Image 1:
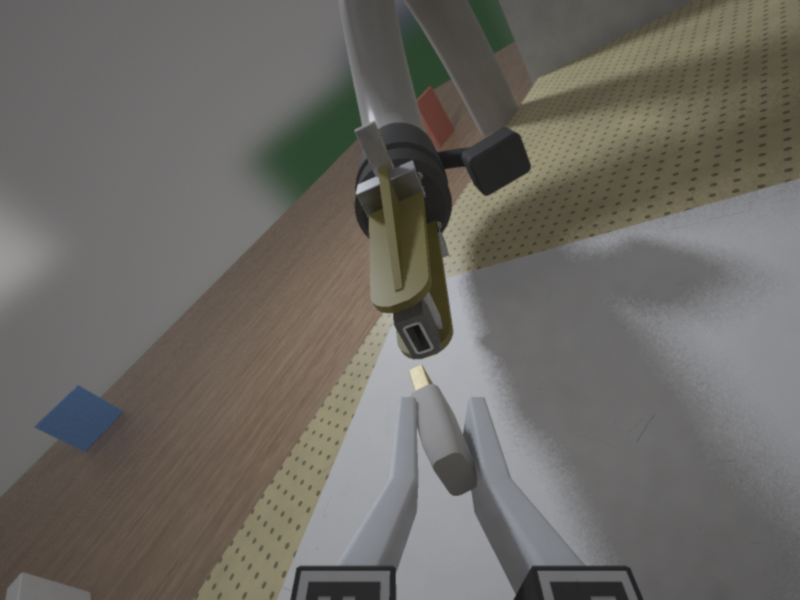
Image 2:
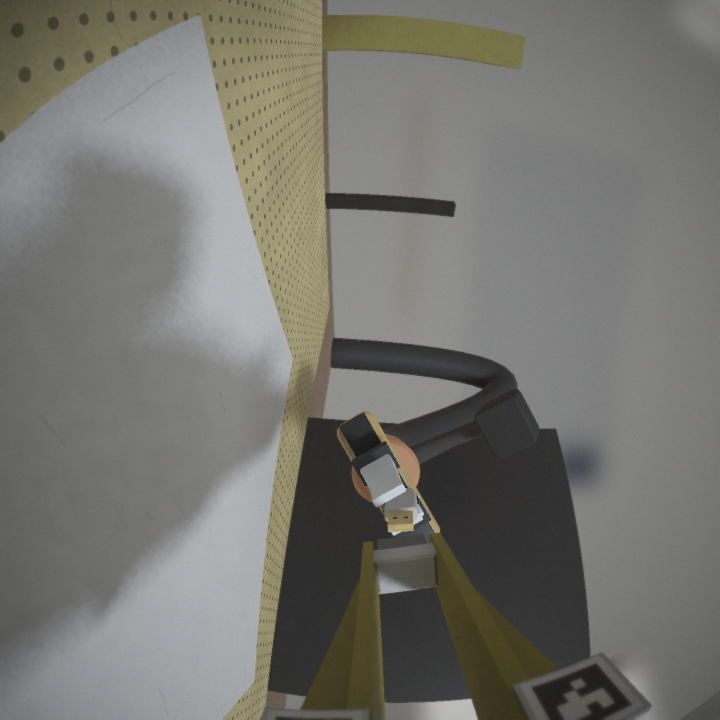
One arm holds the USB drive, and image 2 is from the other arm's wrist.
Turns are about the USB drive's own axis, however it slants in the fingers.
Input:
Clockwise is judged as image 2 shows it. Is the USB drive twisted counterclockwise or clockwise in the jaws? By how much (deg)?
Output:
26 degrees clockwise

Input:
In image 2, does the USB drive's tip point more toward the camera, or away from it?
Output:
toward
